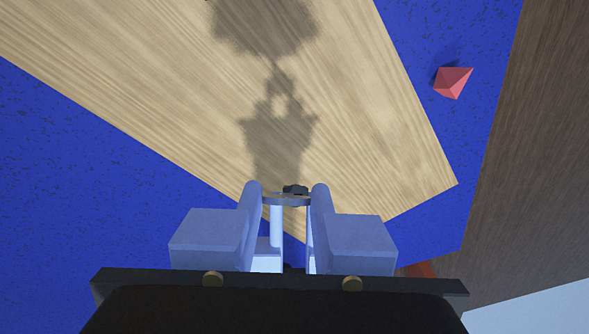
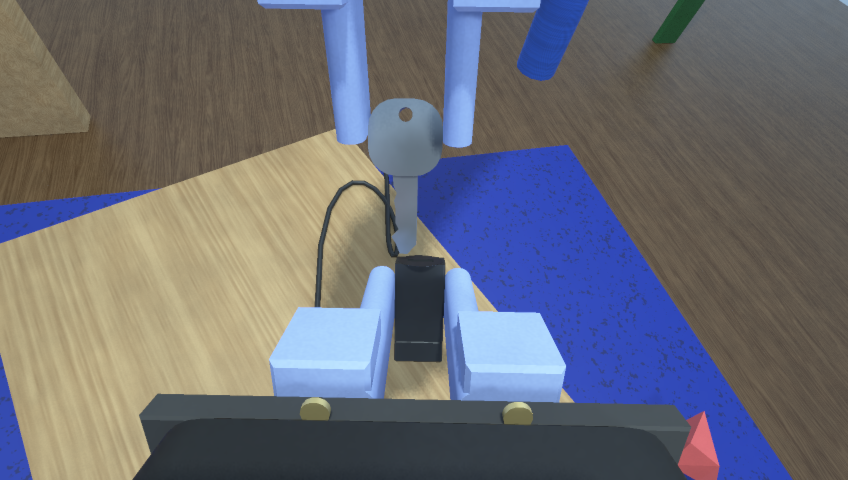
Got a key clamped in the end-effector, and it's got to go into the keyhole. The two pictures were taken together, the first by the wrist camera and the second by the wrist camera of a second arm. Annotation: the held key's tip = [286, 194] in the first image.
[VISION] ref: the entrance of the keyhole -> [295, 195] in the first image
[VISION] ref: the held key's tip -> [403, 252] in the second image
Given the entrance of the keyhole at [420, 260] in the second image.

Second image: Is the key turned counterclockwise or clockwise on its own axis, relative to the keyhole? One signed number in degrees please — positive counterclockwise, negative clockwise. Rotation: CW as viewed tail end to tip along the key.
-2
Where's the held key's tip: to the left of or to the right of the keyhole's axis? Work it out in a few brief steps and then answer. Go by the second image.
Tip at [403, 252], keyhole at [420, 260]
Gap along the axis ≈ 2.1 mm
Pushed straight in, it lands at [403, 259]
Its miss has a component of 16.8 px left
Scale that way ≈ 3.25 px/mm
Offset = 16.8 / 3.25 = 5.2 mm
Answer: Left
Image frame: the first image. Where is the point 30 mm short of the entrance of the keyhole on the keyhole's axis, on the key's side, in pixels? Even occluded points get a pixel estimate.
[297, 200]
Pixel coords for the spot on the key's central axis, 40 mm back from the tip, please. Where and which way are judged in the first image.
[286, 200]
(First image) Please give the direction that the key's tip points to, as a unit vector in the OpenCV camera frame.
[-0.03, 0.03, 1.00]
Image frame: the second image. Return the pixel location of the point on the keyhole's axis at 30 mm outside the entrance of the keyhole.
[422, 160]
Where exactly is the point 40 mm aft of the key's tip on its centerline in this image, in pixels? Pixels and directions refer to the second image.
[406, 117]
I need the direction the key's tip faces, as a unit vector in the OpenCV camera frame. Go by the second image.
[-0.03, 0.98, 0.20]
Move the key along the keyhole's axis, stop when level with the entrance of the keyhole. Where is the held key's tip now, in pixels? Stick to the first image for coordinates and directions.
[286, 194]
